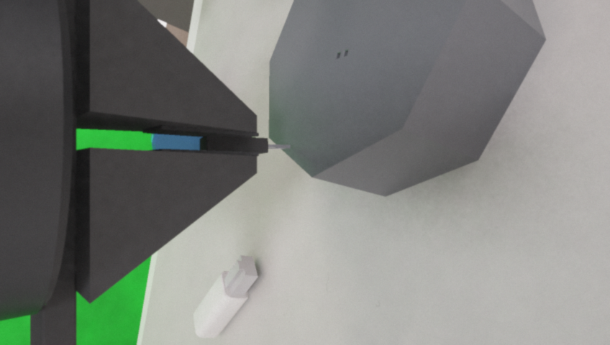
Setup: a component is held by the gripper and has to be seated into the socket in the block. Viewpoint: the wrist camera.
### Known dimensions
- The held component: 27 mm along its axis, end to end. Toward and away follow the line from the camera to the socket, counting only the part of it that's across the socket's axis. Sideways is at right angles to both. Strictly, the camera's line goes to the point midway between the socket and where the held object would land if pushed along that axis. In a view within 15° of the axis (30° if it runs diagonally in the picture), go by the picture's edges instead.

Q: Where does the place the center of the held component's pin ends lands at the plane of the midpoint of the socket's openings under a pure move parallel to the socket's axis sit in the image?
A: [292, 148]
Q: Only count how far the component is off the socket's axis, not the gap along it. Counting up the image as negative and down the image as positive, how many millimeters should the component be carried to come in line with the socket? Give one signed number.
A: -32.2 mm
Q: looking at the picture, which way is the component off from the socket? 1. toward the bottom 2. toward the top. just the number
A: 1
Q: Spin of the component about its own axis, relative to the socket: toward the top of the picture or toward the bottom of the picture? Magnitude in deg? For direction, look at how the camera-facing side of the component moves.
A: Unclear from this view: somewhere between 15° up and 12° down. A closer look or another angle would help.
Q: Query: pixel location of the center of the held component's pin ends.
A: [286, 147]
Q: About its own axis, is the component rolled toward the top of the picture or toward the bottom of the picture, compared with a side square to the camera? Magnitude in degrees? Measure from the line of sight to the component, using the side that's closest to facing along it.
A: Unclear from this view: probably between 28° up and 0°. A closer look or another angle would help.
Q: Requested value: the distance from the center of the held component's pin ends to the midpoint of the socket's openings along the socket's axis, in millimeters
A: 2.1 mm
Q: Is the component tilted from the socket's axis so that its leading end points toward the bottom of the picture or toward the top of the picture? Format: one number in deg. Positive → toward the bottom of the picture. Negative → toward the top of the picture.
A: -14
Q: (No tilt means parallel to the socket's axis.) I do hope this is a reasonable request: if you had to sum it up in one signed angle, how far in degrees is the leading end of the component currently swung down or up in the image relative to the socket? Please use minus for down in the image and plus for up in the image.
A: +14°
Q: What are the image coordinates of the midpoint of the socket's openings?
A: [341, 54]
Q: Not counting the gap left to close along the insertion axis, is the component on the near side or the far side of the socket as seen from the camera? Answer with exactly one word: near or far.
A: far
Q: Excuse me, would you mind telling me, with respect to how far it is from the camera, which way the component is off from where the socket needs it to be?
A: Too far from the camera
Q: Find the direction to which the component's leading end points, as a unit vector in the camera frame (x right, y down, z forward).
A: [0.87, 0.00, 0.49]
